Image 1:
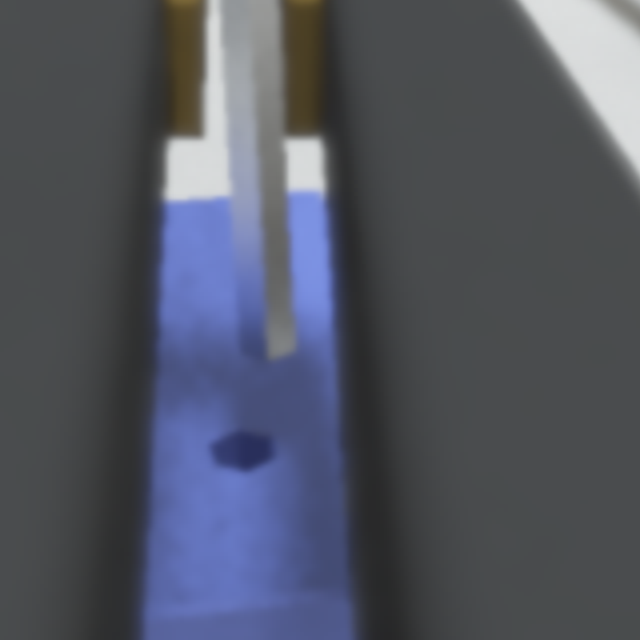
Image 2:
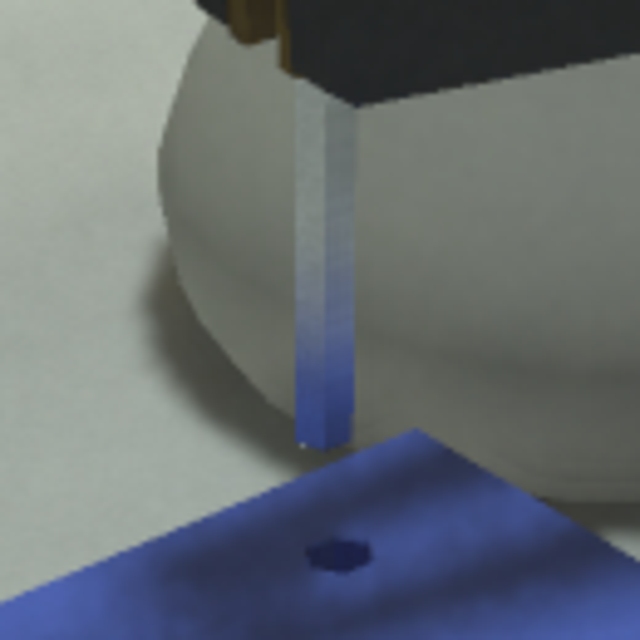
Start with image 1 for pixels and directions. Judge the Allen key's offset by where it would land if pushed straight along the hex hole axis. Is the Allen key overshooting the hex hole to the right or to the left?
right
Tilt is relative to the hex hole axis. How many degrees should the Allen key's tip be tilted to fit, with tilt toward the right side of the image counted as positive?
-2°
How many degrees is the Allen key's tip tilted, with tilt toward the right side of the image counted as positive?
2°
